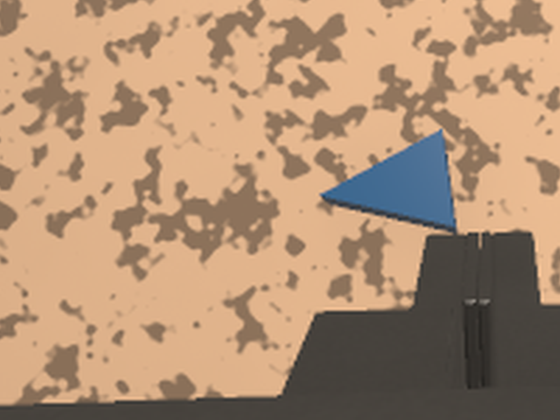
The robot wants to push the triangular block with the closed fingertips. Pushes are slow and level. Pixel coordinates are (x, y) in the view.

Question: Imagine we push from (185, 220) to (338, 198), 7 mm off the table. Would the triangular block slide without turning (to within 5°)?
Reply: Yes.
